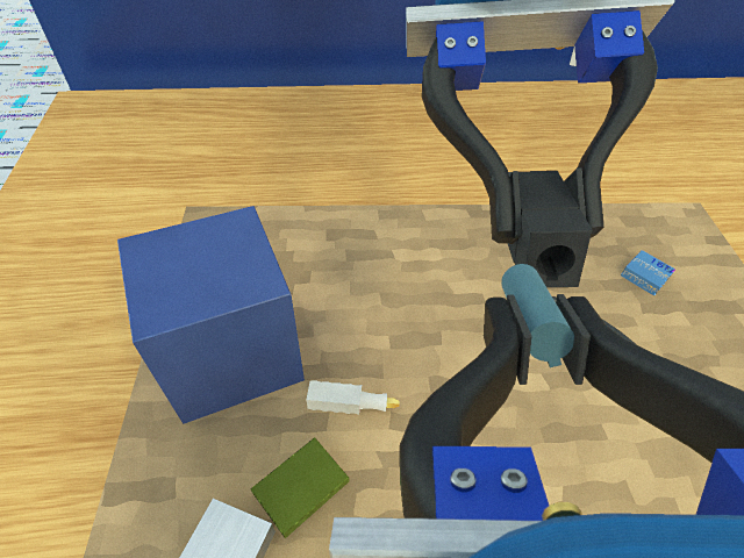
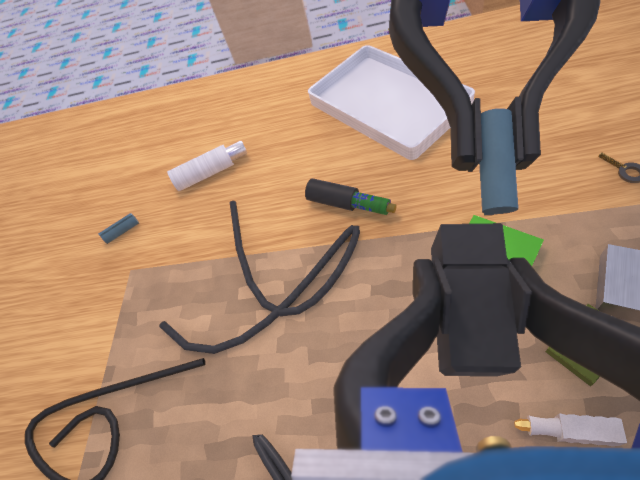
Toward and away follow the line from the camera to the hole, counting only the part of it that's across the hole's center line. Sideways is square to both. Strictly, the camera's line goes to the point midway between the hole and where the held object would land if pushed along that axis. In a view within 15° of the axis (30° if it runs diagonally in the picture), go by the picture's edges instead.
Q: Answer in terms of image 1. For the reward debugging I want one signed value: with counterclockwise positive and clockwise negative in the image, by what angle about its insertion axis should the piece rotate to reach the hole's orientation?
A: -16°

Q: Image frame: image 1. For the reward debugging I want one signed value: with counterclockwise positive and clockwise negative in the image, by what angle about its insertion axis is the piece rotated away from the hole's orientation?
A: 16°

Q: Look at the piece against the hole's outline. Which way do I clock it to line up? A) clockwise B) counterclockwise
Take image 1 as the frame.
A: A

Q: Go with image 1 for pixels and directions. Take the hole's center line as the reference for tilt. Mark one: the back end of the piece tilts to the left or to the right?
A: right

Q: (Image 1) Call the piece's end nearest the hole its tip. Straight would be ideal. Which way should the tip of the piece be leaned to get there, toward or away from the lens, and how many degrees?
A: Toward the lens, 10°

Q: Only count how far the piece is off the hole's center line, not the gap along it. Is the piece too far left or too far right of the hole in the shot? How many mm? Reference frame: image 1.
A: Left, 12.8 mm
